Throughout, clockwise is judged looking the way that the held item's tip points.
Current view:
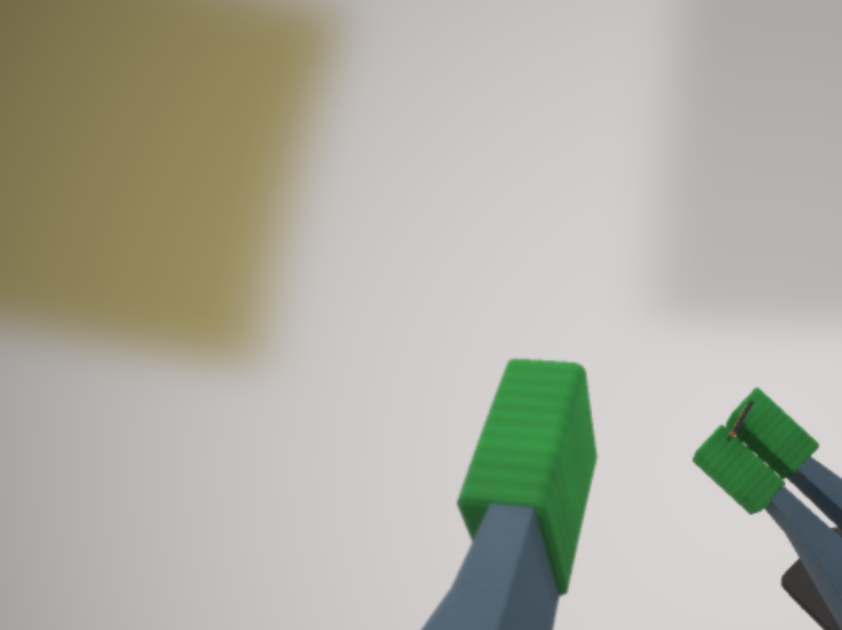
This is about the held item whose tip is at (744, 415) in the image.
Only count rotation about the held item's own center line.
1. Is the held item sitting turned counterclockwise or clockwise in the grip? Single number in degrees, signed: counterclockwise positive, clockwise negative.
-13
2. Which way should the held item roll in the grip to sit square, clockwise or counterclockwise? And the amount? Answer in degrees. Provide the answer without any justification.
13° counterclockwise
